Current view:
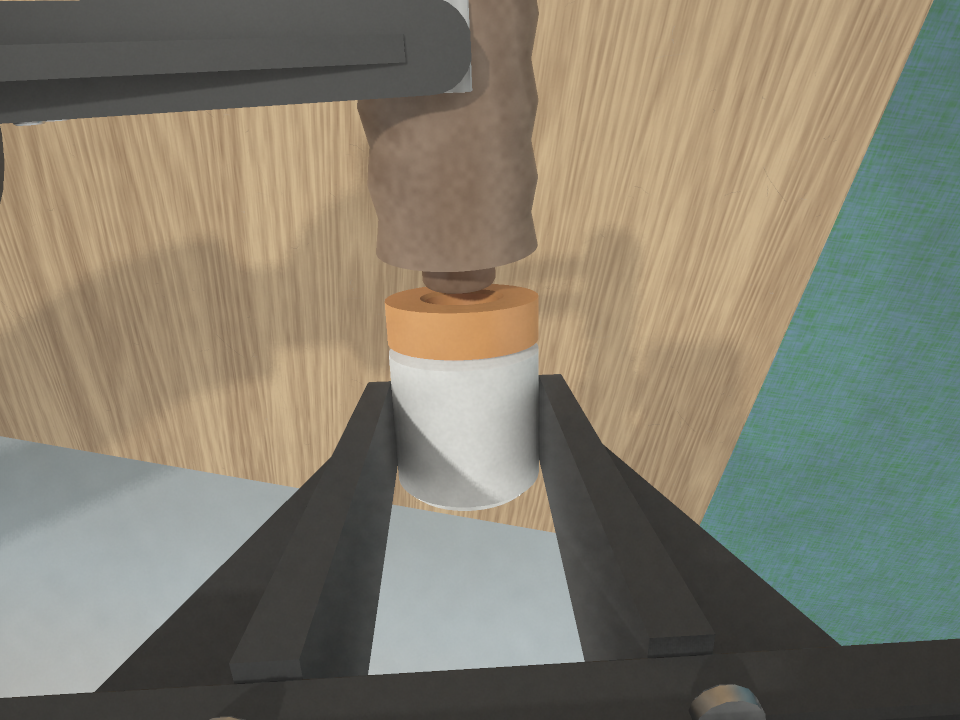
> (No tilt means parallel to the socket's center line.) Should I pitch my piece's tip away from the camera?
No.
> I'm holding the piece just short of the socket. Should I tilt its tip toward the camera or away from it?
Toward the camera.
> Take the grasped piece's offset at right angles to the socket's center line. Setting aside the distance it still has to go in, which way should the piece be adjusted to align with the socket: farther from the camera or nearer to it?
Nearer
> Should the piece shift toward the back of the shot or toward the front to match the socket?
Toward the front
